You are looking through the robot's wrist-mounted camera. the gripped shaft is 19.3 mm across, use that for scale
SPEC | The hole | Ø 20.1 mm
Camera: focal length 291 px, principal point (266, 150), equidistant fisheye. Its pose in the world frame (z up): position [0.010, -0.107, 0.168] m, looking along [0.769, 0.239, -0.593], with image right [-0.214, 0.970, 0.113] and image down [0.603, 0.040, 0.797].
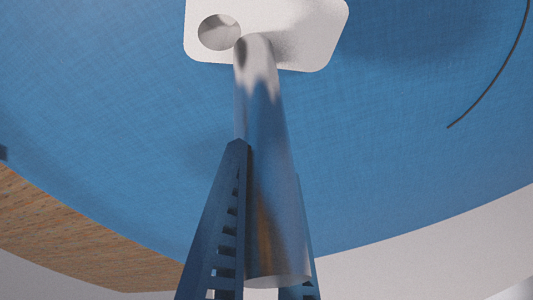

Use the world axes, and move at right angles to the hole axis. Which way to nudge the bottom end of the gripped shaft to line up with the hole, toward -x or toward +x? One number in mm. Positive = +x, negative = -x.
-7.5
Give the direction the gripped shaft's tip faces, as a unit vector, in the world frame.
[-0.01, 0.03, -1.00]
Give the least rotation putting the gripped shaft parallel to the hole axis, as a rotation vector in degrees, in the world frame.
[-2, 0, 0]
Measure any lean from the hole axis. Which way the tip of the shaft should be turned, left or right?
It should be turned to the left.
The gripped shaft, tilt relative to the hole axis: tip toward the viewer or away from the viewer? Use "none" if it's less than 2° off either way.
none
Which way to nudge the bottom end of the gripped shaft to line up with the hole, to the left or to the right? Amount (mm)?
15.2 mm left
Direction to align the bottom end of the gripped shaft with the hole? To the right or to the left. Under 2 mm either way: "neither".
Left
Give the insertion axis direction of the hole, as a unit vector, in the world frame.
[0.00, 0.00, -1.00]
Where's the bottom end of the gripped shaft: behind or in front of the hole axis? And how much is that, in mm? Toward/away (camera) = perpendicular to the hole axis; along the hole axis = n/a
10.9 mm behind
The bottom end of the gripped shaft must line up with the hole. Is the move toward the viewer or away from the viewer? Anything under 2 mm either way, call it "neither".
Toward
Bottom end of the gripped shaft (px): (253, 50)
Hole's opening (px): (219, 33)
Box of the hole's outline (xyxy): [197, 13, 241, 51]
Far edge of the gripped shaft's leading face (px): (253, 66)
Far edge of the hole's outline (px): (221, 50)
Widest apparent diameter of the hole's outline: 44 px
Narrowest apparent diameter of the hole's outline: 37 px
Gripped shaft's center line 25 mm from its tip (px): (256, 83)
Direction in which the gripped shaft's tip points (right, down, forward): [-0.09, -0.80, 0.59]
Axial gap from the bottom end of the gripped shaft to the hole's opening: 0.4 mm
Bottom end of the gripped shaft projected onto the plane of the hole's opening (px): (253, 49)
